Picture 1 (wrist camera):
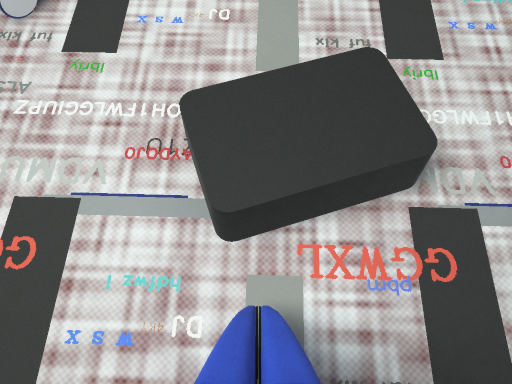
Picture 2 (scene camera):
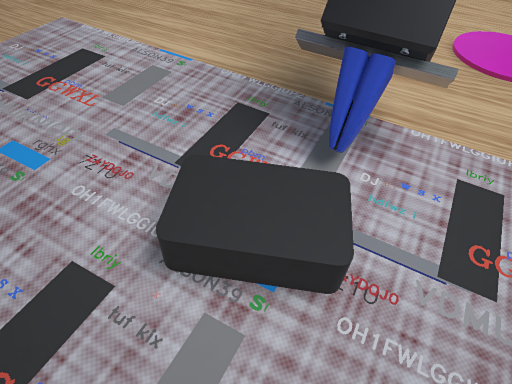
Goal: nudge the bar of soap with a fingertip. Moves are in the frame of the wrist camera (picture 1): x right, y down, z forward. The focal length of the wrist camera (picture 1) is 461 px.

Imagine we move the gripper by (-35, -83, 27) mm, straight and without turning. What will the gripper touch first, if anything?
The bar of soap

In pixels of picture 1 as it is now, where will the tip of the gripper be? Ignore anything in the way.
(166, 91)

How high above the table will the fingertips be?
26 mm

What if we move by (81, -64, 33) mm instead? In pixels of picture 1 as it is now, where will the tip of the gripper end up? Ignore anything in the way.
(463, 143)

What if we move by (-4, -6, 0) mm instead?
(245, 311)

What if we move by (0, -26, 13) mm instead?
(258, 244)
